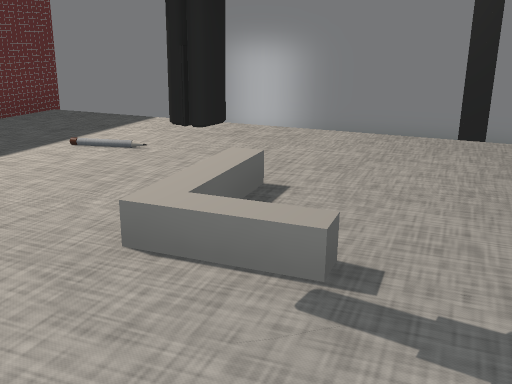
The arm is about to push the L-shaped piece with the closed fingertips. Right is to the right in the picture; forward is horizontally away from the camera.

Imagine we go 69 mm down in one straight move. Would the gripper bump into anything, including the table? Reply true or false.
true
